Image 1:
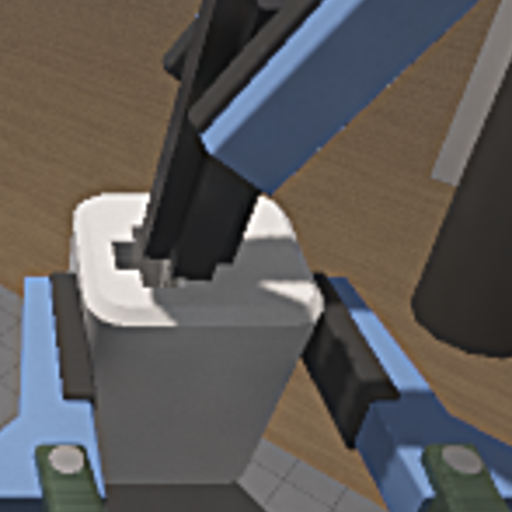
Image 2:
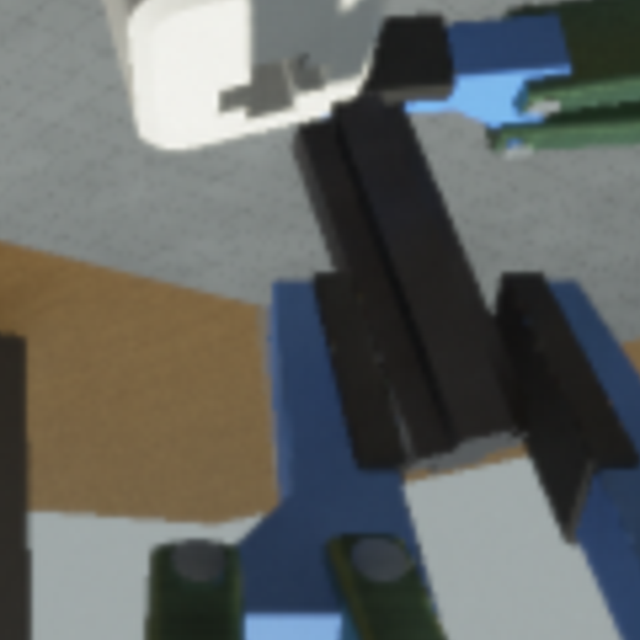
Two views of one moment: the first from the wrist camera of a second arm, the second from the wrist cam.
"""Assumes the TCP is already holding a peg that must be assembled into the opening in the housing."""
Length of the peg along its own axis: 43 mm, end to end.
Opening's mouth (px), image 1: [157, 254]
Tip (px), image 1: [185, 248]
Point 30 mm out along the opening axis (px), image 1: [190, 103]
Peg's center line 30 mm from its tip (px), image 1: [241, 79]
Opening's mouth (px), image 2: [274, 90]
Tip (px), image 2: [346, 125]
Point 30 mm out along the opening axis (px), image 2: [345, 303]
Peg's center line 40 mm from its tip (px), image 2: [461, 427]
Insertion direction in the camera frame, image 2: [-0.22, -0.89, 0.39]
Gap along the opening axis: 8.1 mm
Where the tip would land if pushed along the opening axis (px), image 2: [327, 70]
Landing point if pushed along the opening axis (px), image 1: [176, 283]
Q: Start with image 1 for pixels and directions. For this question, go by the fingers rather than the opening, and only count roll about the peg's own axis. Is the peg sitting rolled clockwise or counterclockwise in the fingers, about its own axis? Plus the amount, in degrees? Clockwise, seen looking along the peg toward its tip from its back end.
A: 0°
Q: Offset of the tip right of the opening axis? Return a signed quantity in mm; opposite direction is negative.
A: 4.1
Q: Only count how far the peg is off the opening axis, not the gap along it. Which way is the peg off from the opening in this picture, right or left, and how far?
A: Right, 4.1 mm
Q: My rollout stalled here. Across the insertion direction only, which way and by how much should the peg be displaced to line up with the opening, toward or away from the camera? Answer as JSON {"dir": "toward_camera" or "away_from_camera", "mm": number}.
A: {"dir": "away_from_camera", "mm": 5.8}
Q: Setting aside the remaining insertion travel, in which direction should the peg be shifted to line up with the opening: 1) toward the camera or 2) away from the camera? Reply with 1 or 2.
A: 2
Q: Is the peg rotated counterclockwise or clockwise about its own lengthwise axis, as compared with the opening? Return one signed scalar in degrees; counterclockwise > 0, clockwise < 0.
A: -4
